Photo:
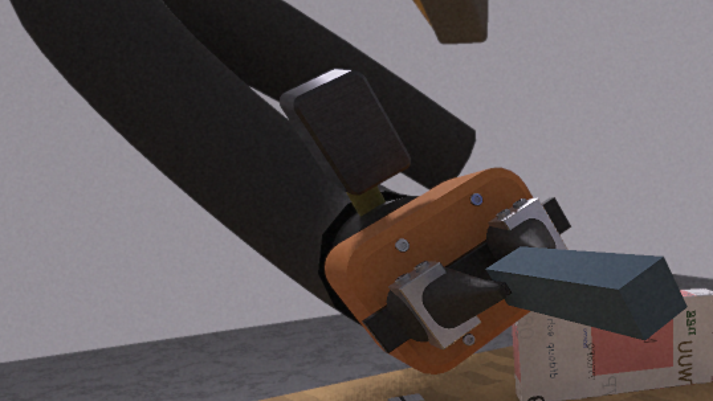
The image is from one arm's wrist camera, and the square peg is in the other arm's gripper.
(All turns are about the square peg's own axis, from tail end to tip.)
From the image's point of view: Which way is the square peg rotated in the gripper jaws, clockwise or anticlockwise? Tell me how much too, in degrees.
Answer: Clockwise, 1°
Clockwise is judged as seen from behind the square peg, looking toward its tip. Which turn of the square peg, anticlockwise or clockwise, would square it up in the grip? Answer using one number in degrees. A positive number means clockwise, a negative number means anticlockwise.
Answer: 1
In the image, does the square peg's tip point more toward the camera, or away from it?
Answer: Toward
